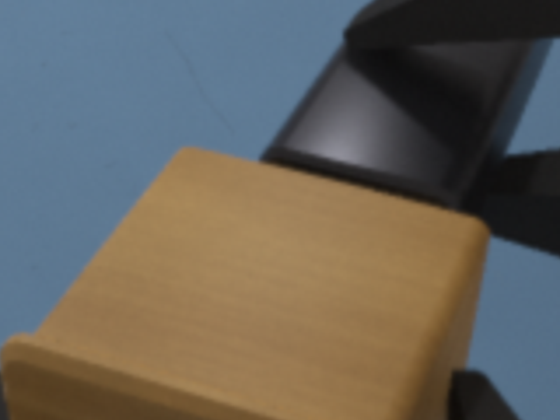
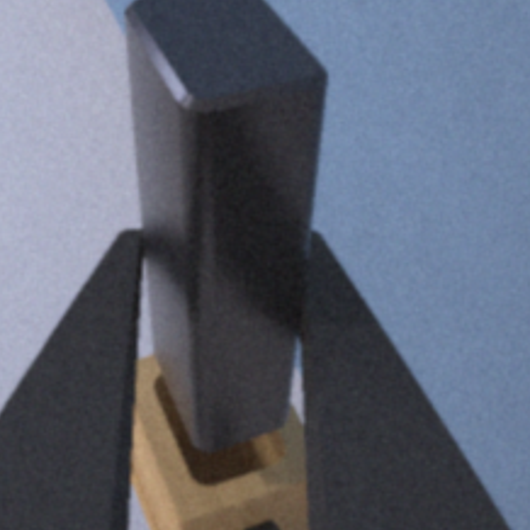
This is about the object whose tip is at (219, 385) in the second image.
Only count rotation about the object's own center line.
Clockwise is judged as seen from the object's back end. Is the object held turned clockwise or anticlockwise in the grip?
Anticlockwise

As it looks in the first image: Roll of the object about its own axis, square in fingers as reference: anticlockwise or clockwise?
Clockwise
